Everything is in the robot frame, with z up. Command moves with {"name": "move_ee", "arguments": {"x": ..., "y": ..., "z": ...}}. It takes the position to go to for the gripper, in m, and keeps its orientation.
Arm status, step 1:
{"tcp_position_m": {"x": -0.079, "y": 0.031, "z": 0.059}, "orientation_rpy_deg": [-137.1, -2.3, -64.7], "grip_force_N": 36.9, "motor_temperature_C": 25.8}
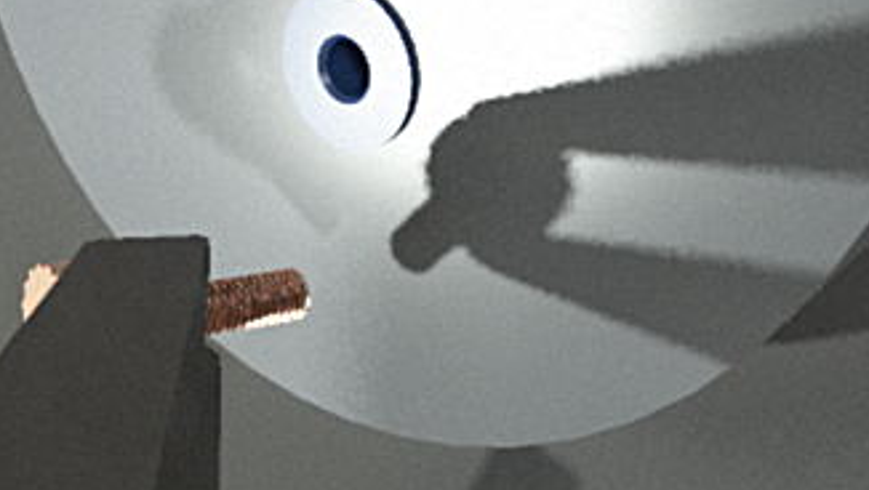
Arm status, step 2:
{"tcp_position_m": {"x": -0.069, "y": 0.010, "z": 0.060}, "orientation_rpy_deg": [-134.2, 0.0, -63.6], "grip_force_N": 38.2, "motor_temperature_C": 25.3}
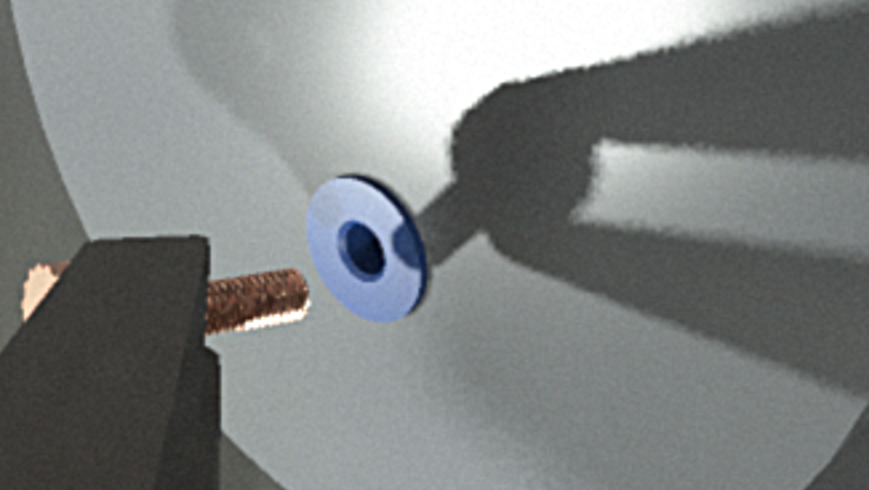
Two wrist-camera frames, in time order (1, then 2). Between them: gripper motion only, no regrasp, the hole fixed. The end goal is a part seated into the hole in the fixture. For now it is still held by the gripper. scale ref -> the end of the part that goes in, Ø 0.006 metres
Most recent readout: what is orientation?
[-134.2, 0.0, -63.6]
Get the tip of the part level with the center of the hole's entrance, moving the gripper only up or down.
{"name": "move_ee", "arguments": {"x": -0.069, "y": 0.010, "z": 0.049}}
